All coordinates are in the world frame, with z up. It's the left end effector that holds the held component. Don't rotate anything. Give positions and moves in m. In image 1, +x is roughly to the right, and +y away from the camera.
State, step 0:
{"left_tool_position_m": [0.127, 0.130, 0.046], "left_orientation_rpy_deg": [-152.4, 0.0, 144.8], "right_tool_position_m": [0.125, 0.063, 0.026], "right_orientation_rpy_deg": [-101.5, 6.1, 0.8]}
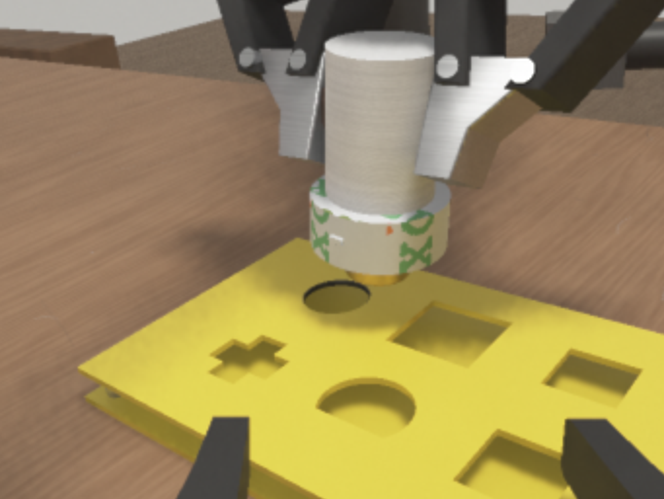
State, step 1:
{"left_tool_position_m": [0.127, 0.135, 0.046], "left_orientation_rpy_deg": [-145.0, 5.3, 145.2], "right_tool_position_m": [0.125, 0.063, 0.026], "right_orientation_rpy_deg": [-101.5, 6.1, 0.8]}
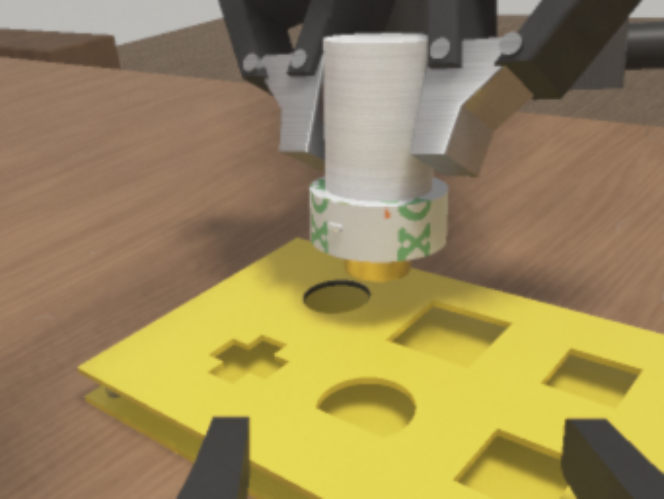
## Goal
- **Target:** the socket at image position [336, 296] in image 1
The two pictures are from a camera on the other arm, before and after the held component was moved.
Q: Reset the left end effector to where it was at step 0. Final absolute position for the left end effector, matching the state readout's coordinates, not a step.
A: [0.127, 0.130, 0.046]

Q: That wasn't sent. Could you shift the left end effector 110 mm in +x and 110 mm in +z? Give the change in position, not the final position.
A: [0.110, 0.000, 0.110]

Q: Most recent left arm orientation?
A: [-145.0, 5.3, 145.2]
